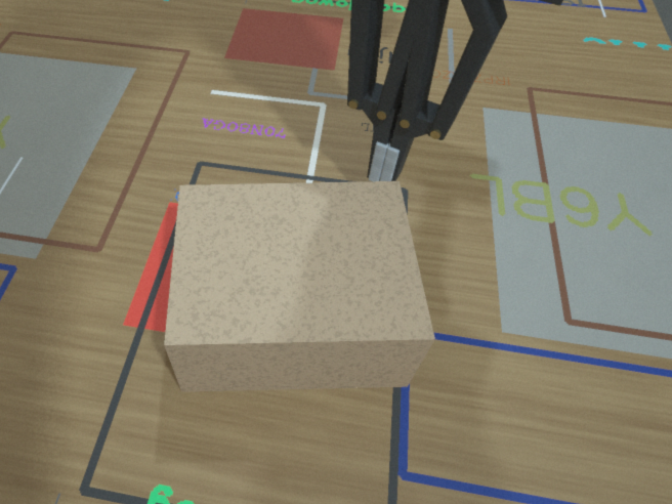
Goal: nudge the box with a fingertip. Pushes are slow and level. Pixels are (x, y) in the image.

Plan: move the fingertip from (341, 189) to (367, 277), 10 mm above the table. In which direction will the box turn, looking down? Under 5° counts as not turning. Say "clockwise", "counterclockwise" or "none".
clockwise
